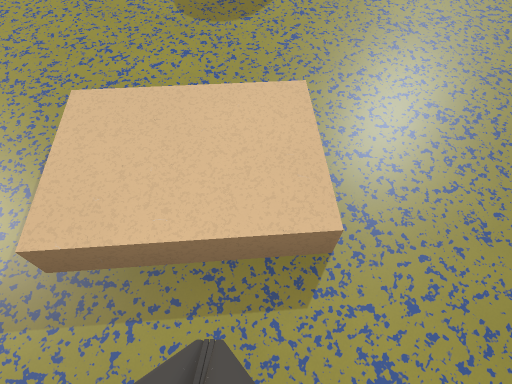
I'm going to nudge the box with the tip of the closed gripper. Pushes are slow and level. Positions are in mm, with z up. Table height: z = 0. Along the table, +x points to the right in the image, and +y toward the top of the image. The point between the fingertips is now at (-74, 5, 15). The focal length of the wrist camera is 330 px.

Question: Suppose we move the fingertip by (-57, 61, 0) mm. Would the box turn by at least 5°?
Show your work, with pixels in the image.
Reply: The push goes from (209, 361) to (96, 212).
In the image, it goes mostly up.
The center of mass is at (191, 165). Projected to the push's height, it's at (190, 161).
The push's line passes left of the center of mass.
Pushing up, left of the center of mass, turns it clockwise.
Answer: Yes

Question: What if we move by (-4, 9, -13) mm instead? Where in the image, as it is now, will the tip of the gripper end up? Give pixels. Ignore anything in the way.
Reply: (204, 340)

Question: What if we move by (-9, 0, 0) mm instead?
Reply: (184, 360)

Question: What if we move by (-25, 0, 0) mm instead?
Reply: (138, 360)

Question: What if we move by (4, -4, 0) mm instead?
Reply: (219, 373)
